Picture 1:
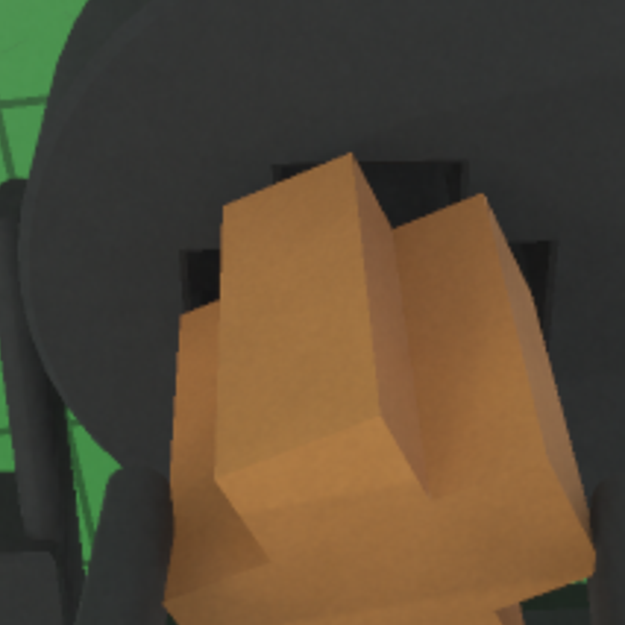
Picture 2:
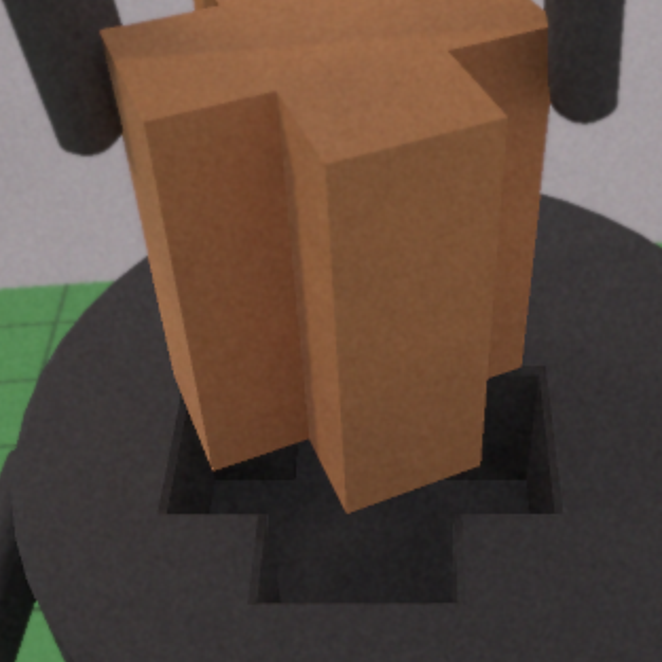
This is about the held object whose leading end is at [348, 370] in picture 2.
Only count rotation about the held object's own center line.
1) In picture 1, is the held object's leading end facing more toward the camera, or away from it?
away
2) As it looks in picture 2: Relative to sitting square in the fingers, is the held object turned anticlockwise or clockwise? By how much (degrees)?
anticlockwise, 24 deg
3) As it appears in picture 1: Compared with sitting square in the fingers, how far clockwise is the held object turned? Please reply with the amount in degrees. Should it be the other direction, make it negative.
-24
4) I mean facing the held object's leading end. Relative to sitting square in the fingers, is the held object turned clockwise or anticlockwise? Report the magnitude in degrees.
clockwise, 24 deg
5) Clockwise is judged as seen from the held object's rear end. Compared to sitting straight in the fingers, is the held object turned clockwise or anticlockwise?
anticlockwise
